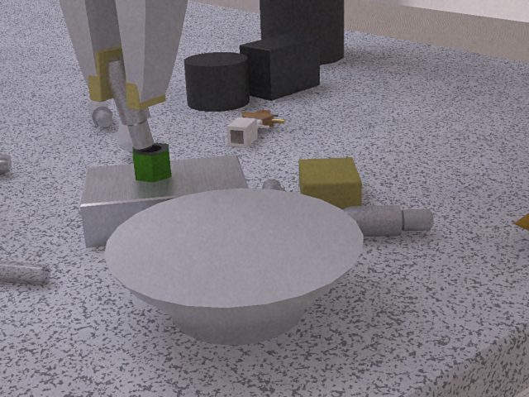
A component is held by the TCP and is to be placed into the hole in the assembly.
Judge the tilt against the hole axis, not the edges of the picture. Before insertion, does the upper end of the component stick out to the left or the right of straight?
left
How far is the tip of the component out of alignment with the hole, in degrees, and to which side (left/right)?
10.7 degrees, right
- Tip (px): (145, 147)
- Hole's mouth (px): (150, 148)
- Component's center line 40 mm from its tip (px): (118, 63)
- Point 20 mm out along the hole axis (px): (146, 106)
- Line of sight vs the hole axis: 70.9 degrees
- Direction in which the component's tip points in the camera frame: [0.22, 0.88, 0.41]
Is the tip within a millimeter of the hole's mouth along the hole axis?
Yes
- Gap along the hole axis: 0.8 mm
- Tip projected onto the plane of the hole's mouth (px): (145, 149)
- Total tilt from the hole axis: 10.7 degrees
